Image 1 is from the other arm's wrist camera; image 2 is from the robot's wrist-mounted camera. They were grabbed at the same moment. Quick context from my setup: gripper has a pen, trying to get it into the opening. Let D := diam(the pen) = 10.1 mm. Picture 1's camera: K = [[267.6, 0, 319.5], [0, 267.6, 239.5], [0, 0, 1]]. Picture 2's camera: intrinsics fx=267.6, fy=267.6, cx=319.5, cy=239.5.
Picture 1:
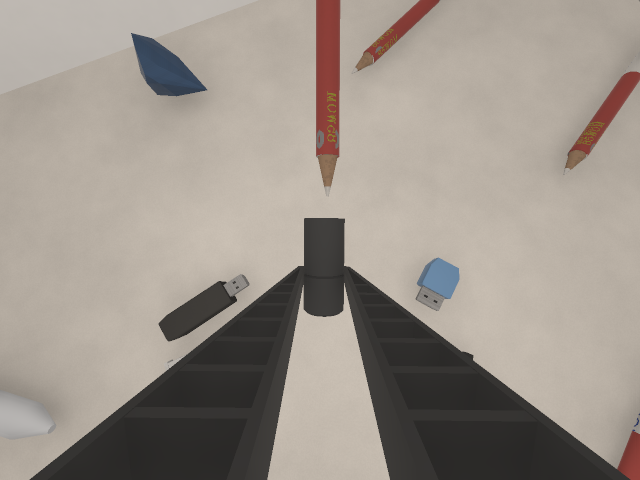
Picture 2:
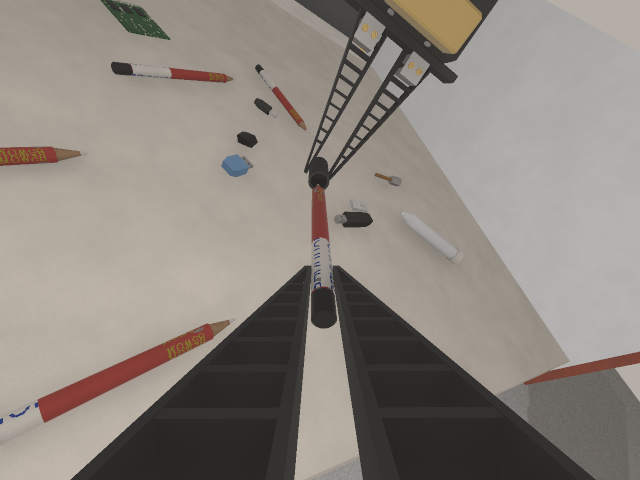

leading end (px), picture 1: (327, 196)
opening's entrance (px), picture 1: (324, 218)
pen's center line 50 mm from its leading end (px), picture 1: (327, 77)
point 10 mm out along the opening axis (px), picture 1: (324, 195)
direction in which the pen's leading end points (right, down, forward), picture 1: [0.00, 1.00, 0.09]
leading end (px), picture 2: (317, 184)
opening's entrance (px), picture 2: (318, 181)
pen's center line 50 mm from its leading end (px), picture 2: (319, 212)
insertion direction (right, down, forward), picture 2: [0.00, -0.56, 0.83]
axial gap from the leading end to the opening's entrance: 9.7 mm
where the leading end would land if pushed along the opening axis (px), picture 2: (318, 180)
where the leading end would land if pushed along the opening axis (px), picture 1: (327, 218)
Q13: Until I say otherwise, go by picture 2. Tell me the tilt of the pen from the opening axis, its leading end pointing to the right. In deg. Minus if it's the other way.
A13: -1
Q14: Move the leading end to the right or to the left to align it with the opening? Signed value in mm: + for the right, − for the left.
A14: 0.7
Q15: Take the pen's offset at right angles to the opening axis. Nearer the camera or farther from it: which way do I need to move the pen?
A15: Farther from it.
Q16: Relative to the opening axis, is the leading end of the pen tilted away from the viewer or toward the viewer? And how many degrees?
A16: away, 1°
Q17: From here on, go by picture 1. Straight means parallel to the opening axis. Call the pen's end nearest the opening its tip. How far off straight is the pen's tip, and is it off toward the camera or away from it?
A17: 2°, away from the camera
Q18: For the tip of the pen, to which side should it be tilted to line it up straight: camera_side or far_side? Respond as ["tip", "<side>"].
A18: ["tip", "camera_side"]
